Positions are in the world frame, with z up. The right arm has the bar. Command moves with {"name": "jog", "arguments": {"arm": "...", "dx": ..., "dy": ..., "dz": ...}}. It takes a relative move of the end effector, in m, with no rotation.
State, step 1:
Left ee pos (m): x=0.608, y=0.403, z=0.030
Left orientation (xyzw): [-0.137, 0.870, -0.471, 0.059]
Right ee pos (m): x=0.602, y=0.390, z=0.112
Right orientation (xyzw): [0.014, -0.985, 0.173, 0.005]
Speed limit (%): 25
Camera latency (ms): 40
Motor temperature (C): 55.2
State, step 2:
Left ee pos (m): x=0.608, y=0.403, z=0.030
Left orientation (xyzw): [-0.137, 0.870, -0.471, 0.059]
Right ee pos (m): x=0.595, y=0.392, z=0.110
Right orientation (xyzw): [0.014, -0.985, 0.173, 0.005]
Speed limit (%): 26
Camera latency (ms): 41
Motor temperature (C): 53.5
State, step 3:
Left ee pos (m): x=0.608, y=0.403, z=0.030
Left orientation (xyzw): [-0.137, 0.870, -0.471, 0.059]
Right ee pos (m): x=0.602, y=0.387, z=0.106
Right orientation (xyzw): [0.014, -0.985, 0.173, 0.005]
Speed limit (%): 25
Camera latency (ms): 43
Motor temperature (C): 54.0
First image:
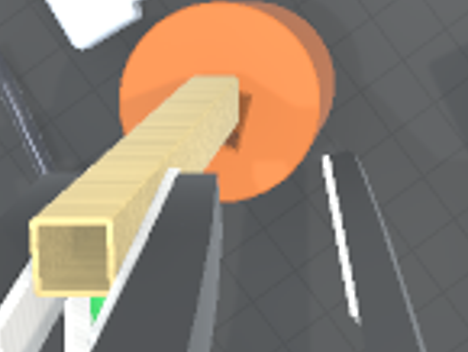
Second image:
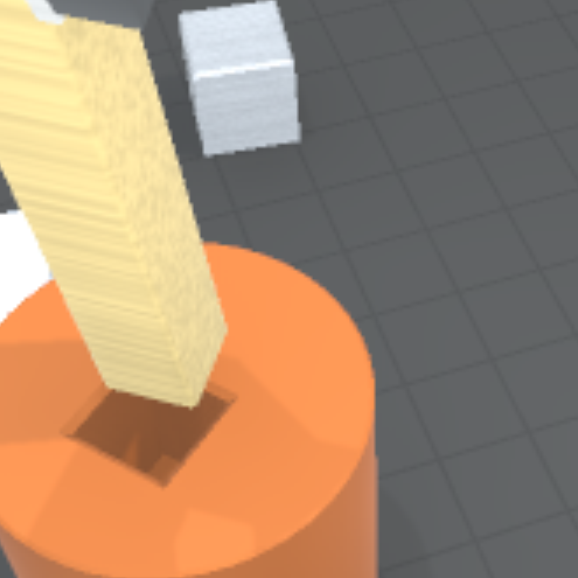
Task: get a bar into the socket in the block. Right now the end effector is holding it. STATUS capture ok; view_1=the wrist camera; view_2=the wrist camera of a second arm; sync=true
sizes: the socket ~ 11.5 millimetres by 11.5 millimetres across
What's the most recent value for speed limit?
25%
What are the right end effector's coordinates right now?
x=0.602, y=0.387, z=0.106
